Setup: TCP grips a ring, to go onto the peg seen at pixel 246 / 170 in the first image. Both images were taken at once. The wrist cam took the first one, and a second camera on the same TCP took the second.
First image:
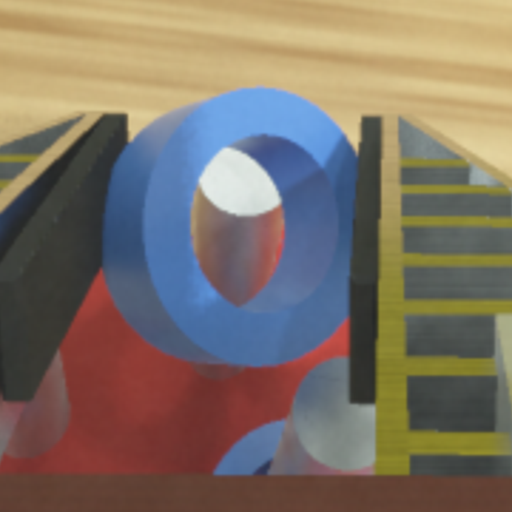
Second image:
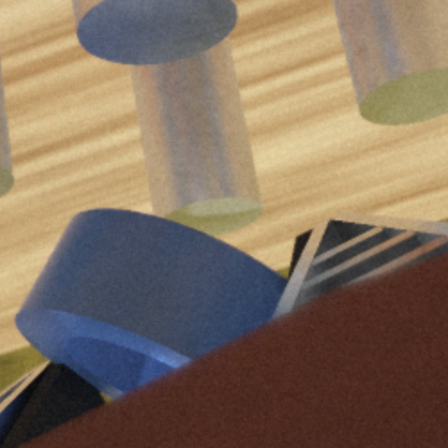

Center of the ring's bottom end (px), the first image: (216, 228)
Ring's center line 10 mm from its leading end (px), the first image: (267, 221)
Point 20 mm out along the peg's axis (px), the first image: (260, 81)
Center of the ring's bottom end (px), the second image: (200, 284)
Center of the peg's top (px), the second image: (210, 219)
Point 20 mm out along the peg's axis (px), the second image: (243, 402)
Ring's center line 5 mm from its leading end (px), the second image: (177, 332)
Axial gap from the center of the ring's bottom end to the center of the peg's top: 10.9 mm
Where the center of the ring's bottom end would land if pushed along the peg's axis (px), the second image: (182, 178)
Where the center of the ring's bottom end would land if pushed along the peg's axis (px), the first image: (211, 270)

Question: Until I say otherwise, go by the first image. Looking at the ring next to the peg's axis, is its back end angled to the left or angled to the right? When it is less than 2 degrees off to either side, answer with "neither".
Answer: Right

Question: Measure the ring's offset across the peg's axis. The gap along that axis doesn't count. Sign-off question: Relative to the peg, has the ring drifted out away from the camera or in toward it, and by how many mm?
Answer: In toward the camera, 13.0 mm

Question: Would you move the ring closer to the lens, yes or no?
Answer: No

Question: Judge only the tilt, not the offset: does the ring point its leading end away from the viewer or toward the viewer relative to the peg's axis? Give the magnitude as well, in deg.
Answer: 18.0 degrees away

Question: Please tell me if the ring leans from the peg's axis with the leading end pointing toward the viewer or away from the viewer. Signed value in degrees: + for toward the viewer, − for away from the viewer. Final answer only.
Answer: -18.0

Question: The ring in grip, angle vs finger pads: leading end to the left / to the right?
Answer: Left

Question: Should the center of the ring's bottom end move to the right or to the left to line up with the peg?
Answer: Right

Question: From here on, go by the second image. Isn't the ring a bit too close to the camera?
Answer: Yes
